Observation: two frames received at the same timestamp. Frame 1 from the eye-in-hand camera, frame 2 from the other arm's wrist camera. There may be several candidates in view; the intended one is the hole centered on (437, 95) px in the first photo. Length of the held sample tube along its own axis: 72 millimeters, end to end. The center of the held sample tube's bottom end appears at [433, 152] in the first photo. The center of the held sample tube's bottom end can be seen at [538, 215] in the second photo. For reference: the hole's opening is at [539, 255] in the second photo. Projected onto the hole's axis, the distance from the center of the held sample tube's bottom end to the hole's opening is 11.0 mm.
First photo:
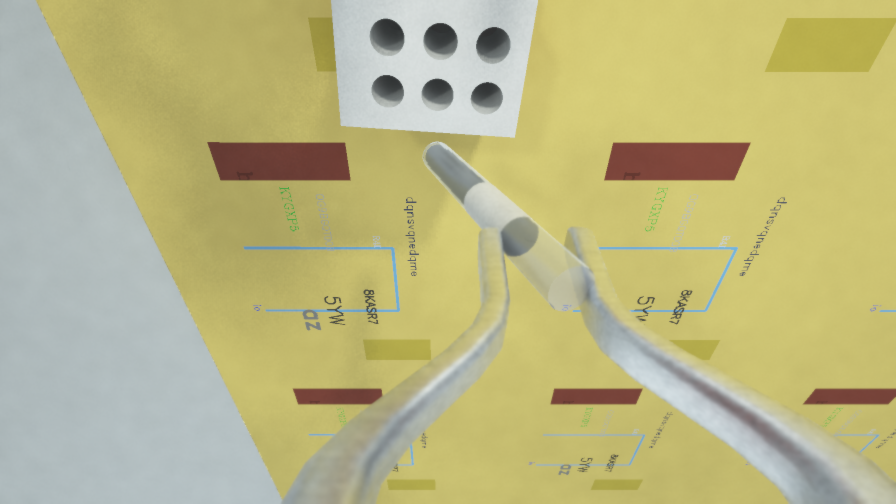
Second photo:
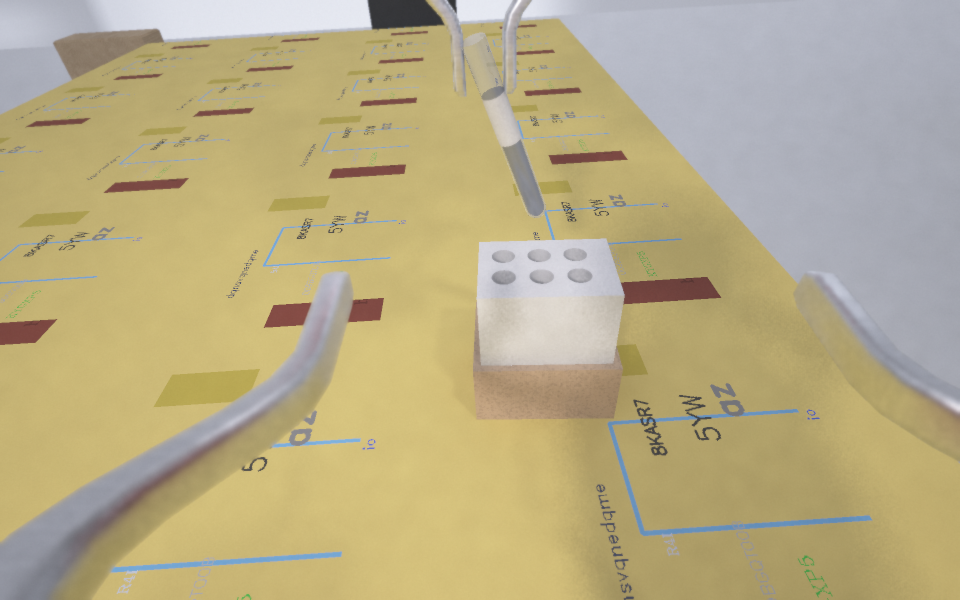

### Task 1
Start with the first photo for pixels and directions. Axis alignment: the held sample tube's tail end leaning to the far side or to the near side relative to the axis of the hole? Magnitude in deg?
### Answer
near side, 9°
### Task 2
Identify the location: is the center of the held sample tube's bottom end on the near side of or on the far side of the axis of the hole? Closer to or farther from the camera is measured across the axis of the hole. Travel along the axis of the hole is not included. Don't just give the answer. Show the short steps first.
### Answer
The first photo: tip at [433, 152], hole at [437, 95]
The second photo: tip at [538, 215], hole at [539, 255]
Let g be the gap along the axis, d the offset away from the first photo's camera, and s the offset to the right in the first photo
s ≈ -0.3 mm
In the first photo it looks 15.5 mm out along the axis: 0.32 g + 0.95 d = 15.5
In the second photo it looks 16.1 mm out along the axis: 0.83 g + 0.55 d - 0.05 s = 16.1
Solving: g = 11.0 mm, d = 12.6 mm
=> far side
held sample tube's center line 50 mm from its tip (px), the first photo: [509, 227]
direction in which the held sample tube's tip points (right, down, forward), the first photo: [-0.32, -0.47, 0.82]
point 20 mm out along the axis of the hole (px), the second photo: [540, 210]
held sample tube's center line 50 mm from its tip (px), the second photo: [496, 104]
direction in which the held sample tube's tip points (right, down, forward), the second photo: [0.36, 0.63, 0.69]
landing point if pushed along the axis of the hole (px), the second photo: [537, 238]
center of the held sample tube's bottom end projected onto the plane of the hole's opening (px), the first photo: [434, 136]
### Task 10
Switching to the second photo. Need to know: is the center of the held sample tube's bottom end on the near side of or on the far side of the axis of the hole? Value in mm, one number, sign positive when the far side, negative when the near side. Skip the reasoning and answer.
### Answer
12.7
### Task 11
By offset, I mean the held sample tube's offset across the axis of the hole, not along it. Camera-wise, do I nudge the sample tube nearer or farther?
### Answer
nearer
